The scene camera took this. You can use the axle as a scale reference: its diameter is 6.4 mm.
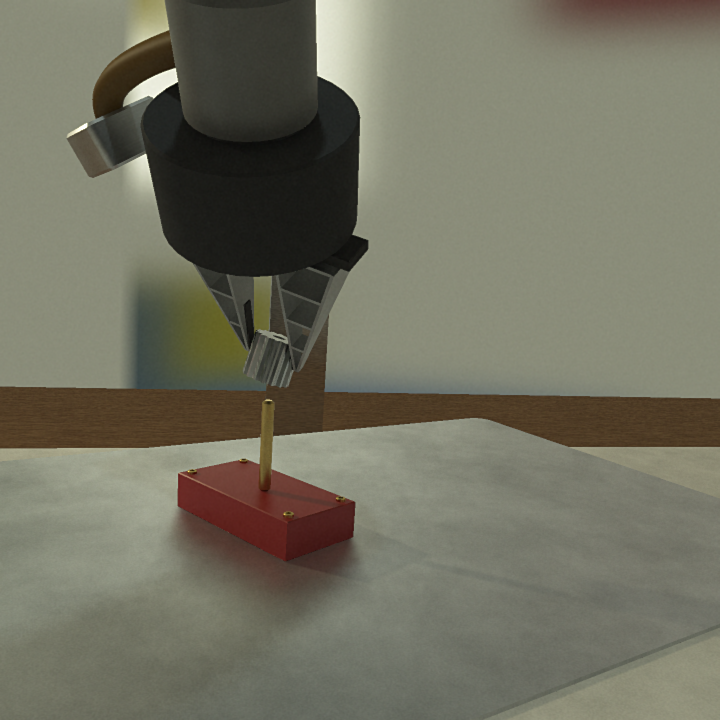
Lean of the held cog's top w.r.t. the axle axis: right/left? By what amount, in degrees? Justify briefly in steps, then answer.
Bottom at (265, 378)
20 mm back along its center line: (277, 343)
If it were straight, that would be at (267, 341)
The difference has a component of 10.3 px right
At about 1.91 px/mm, that's 10.3 / 1.91 = 5.4 mm
Its top leans asin(5.4 / 20) = 16° that way, so its bottom points left
Answer: Right, 16°
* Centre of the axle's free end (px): (268, 400)
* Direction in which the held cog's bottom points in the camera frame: [-0.33, 0.93, 0.14]
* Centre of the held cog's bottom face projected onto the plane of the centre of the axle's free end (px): (264, 395)
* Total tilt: 16°
